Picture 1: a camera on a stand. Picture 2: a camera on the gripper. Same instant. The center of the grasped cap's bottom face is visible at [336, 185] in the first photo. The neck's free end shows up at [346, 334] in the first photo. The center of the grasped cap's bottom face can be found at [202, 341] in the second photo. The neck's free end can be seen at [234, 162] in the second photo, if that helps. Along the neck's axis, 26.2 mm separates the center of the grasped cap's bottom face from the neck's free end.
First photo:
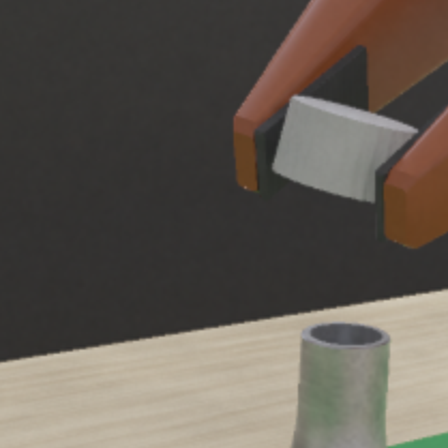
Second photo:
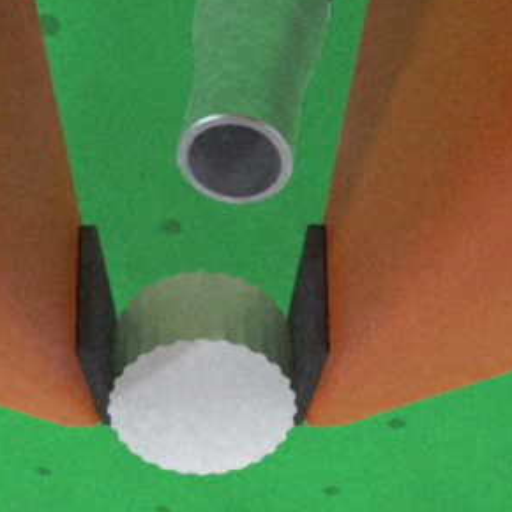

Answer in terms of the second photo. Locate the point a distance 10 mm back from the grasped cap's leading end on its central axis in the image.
[202, 399]

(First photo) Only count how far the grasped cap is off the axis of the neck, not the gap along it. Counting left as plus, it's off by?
3.0 mm

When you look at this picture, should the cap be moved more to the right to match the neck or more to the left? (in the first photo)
right

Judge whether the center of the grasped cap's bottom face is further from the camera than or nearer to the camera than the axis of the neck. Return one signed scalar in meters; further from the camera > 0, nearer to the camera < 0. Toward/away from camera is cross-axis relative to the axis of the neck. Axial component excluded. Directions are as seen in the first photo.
-0.0042

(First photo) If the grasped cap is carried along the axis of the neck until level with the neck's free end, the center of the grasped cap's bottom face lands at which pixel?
[327, 340]

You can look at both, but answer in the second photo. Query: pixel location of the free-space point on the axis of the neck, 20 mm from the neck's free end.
[213, 274]

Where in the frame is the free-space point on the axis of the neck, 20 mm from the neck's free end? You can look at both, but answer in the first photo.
[352, 218]

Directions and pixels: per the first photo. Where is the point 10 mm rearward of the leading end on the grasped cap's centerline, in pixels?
[352, 125]

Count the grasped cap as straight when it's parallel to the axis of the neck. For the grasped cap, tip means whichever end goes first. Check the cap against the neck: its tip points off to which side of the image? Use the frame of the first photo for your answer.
Left

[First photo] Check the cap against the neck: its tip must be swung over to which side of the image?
Right

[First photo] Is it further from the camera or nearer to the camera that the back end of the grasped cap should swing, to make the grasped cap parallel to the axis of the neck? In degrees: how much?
Nearer, 4°

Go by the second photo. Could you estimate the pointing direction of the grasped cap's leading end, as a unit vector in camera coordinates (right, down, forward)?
[0.01, -0.69, 0.72]

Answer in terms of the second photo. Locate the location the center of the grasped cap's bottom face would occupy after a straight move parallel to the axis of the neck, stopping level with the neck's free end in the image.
[230, 191]

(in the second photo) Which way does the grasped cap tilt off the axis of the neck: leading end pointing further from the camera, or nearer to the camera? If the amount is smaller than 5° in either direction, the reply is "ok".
Further

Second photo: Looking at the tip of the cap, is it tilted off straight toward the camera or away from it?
Away
